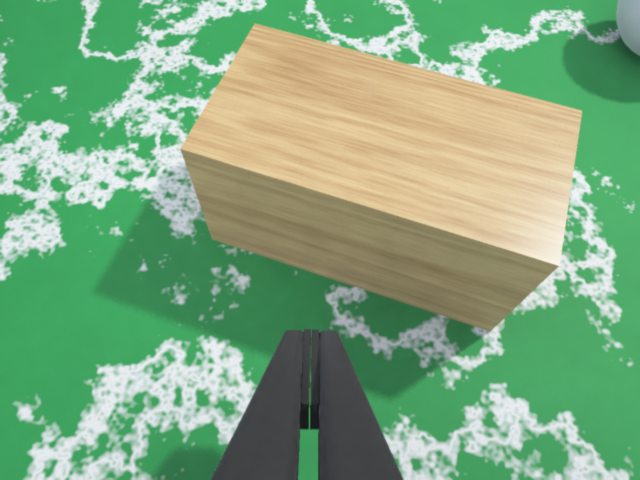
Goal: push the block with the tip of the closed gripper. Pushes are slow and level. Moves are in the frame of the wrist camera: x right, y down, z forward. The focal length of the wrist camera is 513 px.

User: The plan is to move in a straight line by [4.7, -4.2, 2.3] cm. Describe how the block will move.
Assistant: It slides, and turns counterclockwise by about 25° (seen from above).
